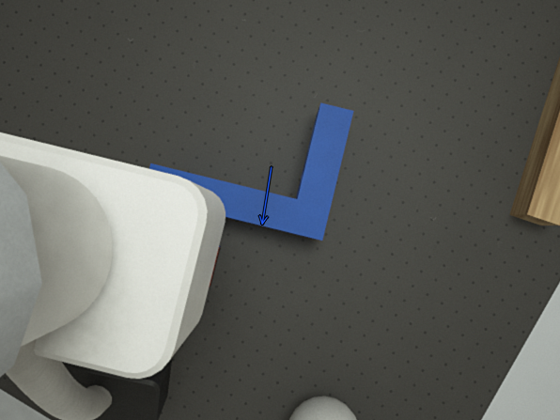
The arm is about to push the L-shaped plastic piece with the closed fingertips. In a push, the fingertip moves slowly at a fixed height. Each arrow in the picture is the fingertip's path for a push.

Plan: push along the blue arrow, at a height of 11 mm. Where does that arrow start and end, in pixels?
From (271, 167) to (262, 223)

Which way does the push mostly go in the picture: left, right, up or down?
down

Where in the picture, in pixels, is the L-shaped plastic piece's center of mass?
(268, 187)

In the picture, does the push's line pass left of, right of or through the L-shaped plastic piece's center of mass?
Through it

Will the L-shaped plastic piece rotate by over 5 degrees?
No
